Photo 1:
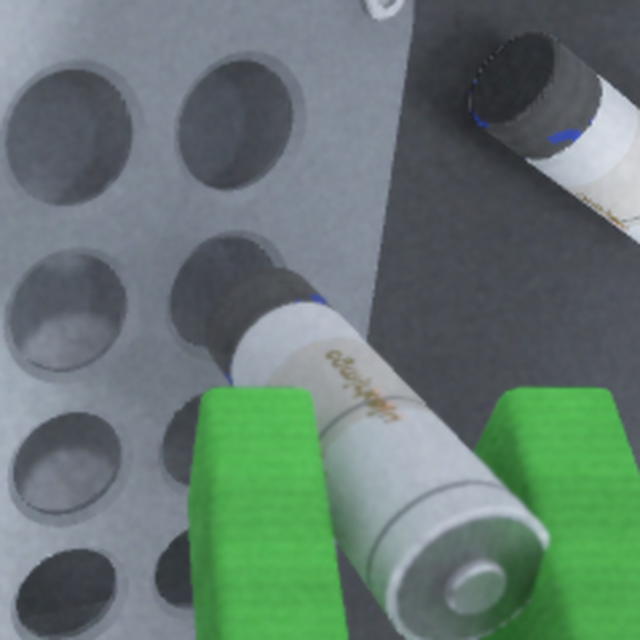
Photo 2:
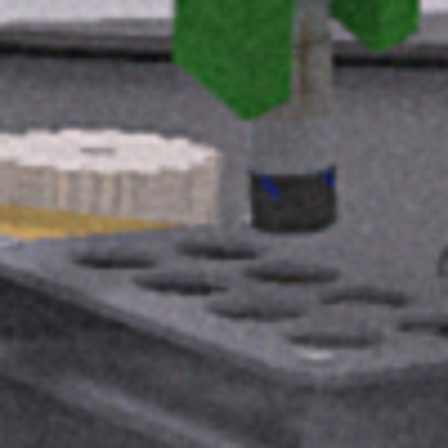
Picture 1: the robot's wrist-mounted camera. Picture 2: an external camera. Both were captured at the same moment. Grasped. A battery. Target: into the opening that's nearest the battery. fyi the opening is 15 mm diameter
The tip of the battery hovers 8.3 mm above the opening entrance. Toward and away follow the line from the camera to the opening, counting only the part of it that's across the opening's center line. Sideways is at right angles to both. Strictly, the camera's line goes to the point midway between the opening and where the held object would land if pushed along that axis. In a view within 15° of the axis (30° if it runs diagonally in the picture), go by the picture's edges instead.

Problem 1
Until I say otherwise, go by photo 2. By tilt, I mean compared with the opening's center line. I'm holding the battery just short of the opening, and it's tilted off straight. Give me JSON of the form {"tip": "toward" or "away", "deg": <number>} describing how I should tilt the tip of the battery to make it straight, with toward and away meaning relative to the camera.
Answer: {"tip": "toward", "deg": 8}
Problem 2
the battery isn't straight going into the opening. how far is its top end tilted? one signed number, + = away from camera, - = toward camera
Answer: -8°
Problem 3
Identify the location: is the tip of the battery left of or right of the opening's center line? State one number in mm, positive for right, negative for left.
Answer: 0
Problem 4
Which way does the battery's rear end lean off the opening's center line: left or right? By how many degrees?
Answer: left, 5°
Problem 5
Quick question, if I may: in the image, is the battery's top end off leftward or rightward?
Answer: It is off 5° leftward.
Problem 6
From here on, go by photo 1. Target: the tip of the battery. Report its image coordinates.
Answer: (260, 321)
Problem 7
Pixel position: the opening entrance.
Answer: (227, 297)
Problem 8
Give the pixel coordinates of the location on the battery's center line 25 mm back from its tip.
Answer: (346, 427)
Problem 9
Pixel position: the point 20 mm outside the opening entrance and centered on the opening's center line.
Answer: (311, 359)
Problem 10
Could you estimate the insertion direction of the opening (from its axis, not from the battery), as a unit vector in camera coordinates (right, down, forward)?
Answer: [-0.36, -0.45, 0.82]
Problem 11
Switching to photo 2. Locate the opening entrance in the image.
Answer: (291, 273)
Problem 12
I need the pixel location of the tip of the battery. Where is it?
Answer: (294, 223)
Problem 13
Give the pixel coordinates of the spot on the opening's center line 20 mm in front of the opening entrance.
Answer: (297, 152)
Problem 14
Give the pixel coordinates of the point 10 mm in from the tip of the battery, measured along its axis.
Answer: (292, 164)
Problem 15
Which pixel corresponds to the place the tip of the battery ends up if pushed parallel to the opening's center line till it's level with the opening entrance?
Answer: (291, 273)
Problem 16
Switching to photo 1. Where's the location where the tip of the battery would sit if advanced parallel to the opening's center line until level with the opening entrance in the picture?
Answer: (228, 298)
